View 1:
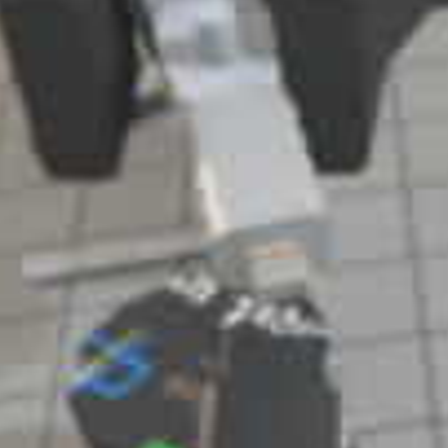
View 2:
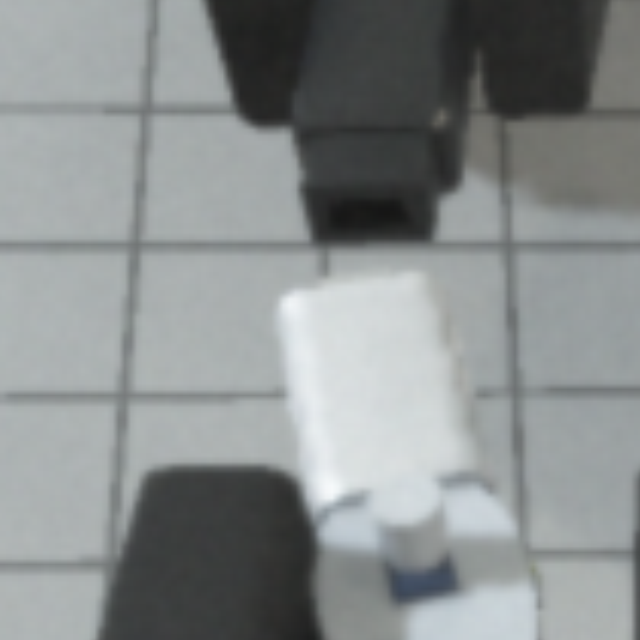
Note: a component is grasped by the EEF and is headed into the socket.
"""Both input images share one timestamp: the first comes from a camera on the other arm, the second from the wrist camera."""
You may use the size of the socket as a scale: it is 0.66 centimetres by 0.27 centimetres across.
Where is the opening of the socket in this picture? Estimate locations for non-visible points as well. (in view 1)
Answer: [279, 352]
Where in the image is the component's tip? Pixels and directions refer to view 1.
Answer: [283, 290]
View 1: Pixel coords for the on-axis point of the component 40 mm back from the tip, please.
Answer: [210, 25]
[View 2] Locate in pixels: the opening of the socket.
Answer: [368, 214]
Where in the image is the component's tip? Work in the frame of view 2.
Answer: [356, 284]
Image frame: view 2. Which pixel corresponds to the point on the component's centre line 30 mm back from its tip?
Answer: [423, 589]
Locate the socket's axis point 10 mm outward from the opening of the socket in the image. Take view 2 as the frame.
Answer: [353, 306]
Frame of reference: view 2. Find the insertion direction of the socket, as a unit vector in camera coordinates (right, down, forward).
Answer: [0.00, -0.80, 0.60]
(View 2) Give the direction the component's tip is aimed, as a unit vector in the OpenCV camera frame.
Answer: [-0.24, -0.75, 0.61]
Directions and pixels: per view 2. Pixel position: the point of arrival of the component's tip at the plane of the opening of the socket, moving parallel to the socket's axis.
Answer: [367, 213]
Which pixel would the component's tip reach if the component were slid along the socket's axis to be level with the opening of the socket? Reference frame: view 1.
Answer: [279, 352]
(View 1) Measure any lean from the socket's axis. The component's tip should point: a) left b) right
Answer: a
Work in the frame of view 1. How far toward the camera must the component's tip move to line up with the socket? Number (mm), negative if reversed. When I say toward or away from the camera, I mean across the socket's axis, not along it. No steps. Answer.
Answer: 0
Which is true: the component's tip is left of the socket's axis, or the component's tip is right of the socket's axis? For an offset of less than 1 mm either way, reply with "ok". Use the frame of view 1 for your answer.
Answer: ok
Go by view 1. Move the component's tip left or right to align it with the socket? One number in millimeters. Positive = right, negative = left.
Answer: 0
